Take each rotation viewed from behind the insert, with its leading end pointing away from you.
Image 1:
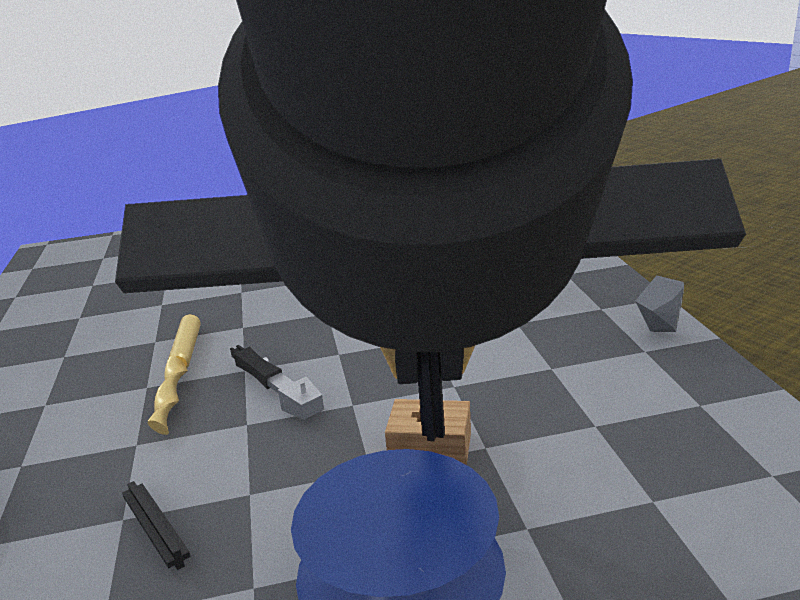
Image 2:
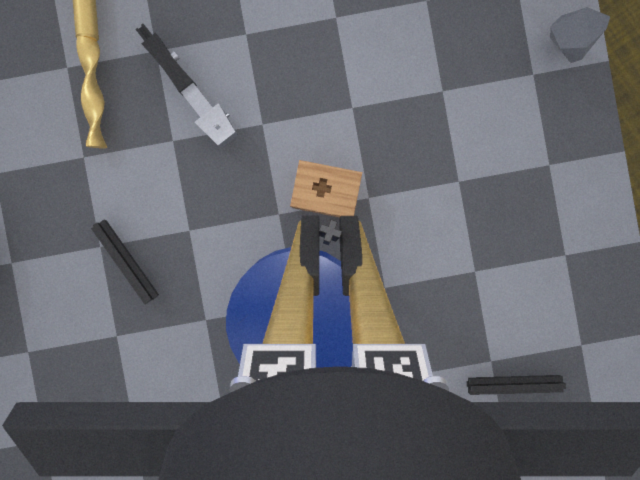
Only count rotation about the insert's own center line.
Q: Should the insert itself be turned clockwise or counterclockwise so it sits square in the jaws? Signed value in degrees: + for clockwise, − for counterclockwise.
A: -19.2

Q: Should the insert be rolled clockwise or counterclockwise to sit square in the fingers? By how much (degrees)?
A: counterclockwise, 19.2°
